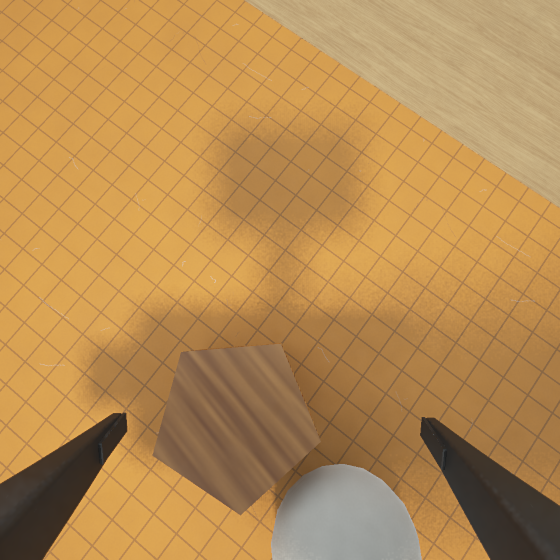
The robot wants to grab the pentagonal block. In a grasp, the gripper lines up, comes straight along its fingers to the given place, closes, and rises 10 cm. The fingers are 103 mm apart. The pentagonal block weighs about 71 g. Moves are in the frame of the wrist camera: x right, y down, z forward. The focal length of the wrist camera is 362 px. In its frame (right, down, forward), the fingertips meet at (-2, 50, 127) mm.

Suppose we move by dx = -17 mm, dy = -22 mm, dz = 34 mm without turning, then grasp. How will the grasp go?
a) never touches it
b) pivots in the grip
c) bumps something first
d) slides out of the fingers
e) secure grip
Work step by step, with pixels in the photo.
Open fingertips: (121, 341) and (352, 344)
Their height above the table: 26 mm
Way in: clear.
The fingers overlap it by 20 mm from their tips.
Width at the pads: 44 mm
Once gripped, the pads press on it about 20° from head-on.
Weight: about 71 g
Center of mass: (241, 408)
The pads can hold that.
Answer: e

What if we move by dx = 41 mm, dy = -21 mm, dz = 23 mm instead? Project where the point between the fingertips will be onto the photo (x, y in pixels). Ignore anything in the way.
(371, 351)

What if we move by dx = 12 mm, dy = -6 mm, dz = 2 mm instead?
(307, 405)

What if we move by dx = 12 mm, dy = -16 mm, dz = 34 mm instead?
(301, 358)

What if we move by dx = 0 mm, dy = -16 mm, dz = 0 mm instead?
(273, 379)
